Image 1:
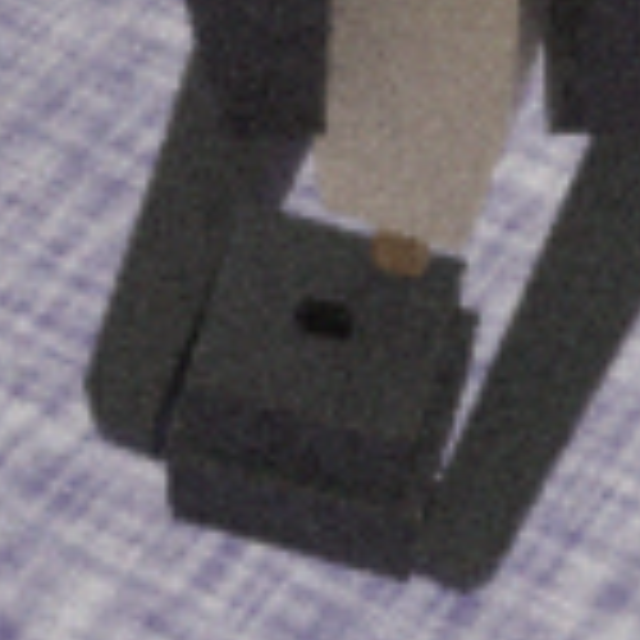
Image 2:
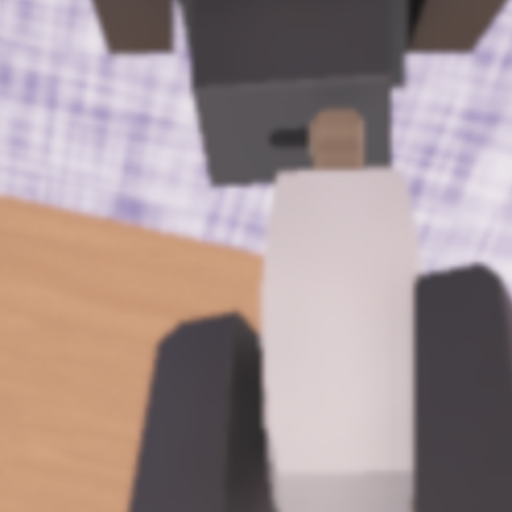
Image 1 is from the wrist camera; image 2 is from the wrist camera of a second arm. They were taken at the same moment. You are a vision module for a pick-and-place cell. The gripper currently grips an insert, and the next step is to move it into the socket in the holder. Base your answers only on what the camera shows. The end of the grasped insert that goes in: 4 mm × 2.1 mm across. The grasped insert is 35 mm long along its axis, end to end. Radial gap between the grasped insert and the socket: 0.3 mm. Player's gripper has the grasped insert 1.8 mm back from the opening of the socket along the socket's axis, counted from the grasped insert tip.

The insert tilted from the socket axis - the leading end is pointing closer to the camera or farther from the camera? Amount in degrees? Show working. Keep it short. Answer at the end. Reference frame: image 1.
If it were straight, the insert would be seen about 26° from end-on
It's seen about 34° from end-on
Its tail end leans 34 - 26 = 8° farther from the camera, so its leading end points closer to the camera
So: Closer, 8°

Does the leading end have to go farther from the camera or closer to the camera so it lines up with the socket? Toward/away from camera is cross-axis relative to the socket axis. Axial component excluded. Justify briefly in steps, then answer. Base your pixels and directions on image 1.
Image 1: leading end at x=398, y=261, socket at x=326, y=319
Image 2: leading end at x=337, y=119, socket at x=295, y=137
Let g be the gap along the axis, d the offset away from image 1's camera, and s the offset to the right in image 1
s ≈ 4.5 mm
In image 1 it looks 4.1 mm out along the axis: 0.42 g + 0.91 d - 0.03 s = 4.1
In image 2 it looks -1.4 mm out along the axis: 0.82 g - 0.56 d - 0.14 s = -1.4
Solving: g = 1.7 mm, d = 3.9 mm
So: Closer

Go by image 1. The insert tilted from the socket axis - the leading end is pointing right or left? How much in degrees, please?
Left, 2°

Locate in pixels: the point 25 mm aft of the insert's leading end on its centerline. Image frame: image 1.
x=441, y=12

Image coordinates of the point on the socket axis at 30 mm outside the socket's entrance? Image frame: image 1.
x=341, y=86

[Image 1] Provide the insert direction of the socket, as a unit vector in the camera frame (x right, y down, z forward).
[0.00, 0.22, 0.97]

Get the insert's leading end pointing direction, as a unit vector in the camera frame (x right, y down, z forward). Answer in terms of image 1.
[-0.04, 0.35, 0.94]

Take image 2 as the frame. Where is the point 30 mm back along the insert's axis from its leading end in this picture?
x=343, y=437

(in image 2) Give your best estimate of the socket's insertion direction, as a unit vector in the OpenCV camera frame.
[0.03, -0.93, 0.37]

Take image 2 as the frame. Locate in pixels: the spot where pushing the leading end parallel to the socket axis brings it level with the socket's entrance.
x=337, y=100

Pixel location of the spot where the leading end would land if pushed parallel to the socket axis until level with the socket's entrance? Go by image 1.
x=397, y=272

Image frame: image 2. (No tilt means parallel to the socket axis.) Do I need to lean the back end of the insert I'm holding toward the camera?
No.

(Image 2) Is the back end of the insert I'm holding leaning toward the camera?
Yes.
